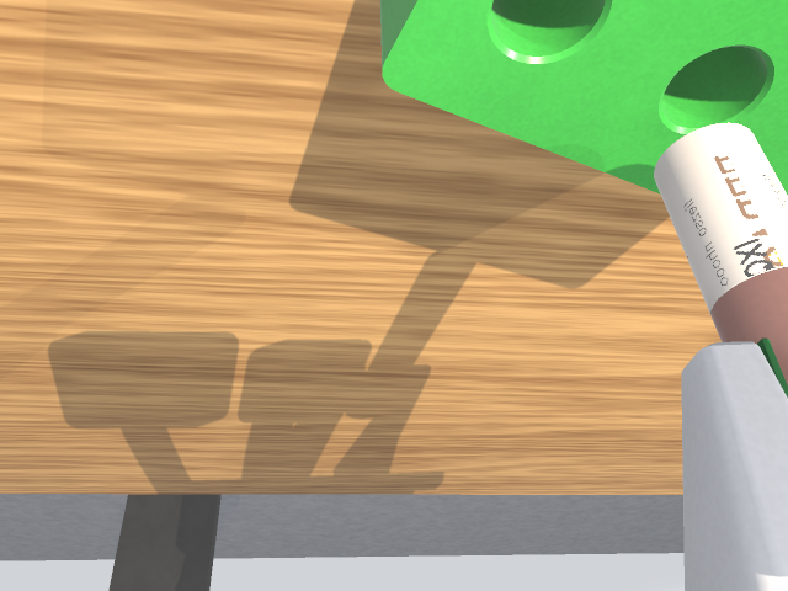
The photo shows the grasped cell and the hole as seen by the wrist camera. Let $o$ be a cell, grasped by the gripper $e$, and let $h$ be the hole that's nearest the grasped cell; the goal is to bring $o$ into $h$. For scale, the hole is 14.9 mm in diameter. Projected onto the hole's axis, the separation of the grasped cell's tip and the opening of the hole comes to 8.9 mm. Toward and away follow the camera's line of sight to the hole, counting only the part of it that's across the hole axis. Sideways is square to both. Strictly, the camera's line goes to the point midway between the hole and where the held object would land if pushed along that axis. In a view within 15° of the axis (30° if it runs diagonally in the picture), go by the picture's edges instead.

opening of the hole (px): (715, 93)
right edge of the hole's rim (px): (768, 66)
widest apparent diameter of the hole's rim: 114 px
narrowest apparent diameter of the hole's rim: 69 px
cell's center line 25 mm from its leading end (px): (769, 298)
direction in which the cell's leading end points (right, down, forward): [-0.09, -0.84, 0.54]
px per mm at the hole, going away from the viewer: 4.6
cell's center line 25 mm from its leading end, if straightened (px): (760, 298)
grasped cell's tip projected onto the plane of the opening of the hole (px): (685, 118)

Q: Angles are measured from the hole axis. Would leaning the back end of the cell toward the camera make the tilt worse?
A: No

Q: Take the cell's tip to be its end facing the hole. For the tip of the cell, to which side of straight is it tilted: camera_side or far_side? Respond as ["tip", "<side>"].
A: ["tip", "camera_side"]

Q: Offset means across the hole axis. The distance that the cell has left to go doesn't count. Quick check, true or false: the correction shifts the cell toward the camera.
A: True

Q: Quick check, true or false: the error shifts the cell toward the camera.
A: False

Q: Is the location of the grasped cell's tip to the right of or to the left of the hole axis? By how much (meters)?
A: left, 0.0049 m

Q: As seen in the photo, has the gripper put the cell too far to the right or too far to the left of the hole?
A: It has put it too far to the left.
